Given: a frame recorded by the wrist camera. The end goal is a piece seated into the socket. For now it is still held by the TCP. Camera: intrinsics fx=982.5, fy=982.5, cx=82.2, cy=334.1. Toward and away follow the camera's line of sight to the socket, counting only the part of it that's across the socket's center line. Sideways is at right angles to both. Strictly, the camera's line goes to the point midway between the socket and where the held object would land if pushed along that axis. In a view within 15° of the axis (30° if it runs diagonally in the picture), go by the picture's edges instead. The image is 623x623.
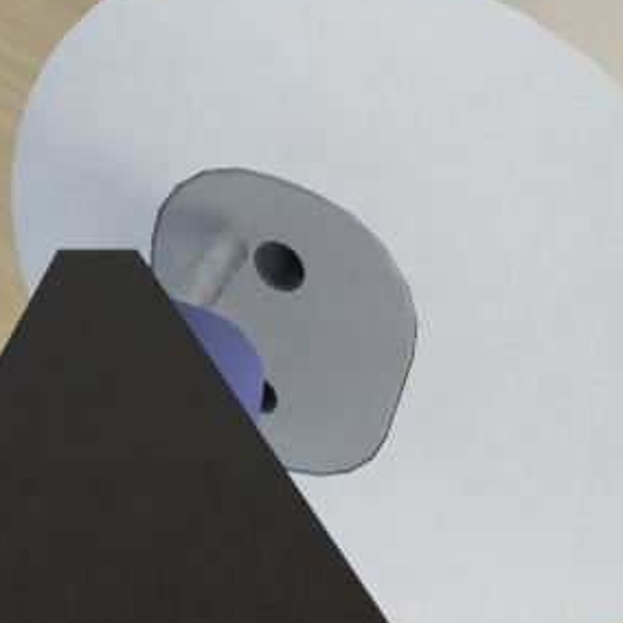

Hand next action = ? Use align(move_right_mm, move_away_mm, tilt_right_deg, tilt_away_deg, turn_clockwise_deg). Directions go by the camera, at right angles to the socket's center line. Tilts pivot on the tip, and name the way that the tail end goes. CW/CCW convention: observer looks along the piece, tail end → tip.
align(4.9, -0.2, -8, 2, 2)
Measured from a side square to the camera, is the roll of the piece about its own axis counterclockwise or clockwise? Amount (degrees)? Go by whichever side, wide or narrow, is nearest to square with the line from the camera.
22° counterclockwise
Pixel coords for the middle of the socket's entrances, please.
(266, 333)
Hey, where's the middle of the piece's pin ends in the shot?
(224, 312)
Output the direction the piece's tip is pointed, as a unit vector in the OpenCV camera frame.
[0.50, -0.60, 0.62]
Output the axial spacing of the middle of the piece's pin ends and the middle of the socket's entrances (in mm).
1.8
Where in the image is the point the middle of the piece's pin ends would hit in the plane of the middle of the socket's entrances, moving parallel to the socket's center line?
(233, 304)
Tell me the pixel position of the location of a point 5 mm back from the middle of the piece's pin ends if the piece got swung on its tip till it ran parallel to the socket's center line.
(200, 336)
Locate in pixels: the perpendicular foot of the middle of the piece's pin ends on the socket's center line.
(257, 342)
